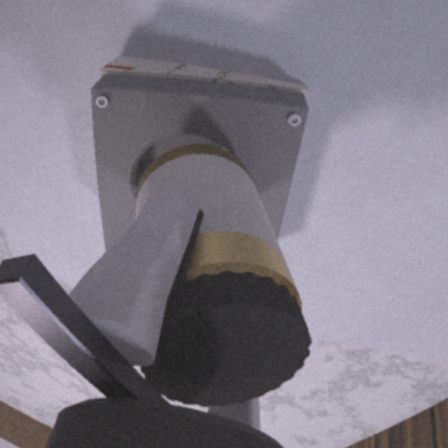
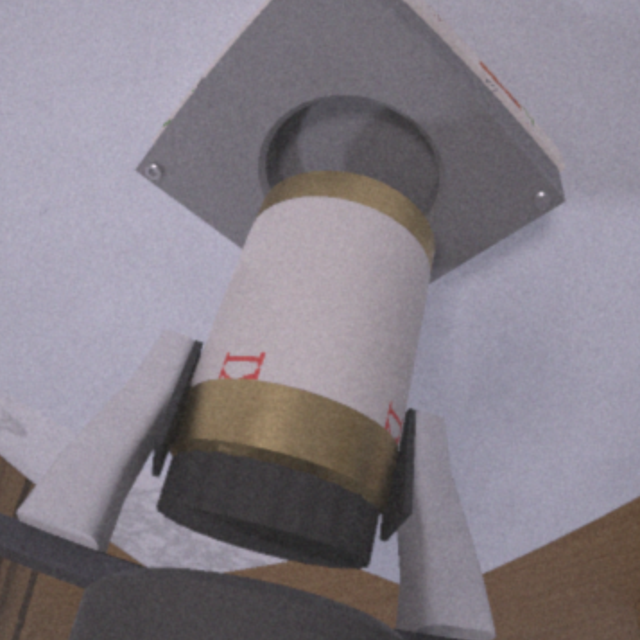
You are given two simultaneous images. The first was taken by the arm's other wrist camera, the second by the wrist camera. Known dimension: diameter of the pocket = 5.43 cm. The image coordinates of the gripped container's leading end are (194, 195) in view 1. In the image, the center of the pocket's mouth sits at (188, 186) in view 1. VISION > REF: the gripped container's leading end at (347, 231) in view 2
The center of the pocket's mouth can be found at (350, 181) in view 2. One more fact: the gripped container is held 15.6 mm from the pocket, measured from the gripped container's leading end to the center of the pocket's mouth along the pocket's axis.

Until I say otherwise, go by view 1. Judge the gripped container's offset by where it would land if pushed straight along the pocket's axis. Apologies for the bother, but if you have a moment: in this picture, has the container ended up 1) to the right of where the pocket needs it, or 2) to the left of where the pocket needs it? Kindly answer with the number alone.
1
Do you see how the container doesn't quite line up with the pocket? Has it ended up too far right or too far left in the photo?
It's ended up too far right.
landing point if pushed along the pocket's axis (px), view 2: (355, 201)
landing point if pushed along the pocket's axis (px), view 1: (198, 176)
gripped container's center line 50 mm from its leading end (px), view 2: (303, 383)
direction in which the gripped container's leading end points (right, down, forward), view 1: [-0.24, -0.61, 0.75]
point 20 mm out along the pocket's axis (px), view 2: (338, 219)
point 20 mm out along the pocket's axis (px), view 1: (183, 211)
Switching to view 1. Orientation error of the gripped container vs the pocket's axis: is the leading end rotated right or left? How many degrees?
left, 10°
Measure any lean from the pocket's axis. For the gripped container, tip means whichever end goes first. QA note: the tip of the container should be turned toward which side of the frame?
Right
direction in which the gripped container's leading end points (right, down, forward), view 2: [0.19, -0.86, 0.48]
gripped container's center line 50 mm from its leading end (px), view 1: (208, 269)
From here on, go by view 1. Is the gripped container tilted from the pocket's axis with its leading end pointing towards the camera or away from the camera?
away
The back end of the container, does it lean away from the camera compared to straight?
No
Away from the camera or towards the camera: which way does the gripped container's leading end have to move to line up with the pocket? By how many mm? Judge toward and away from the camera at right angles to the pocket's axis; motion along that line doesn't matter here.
away, 7 mm
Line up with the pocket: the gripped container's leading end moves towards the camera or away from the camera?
away
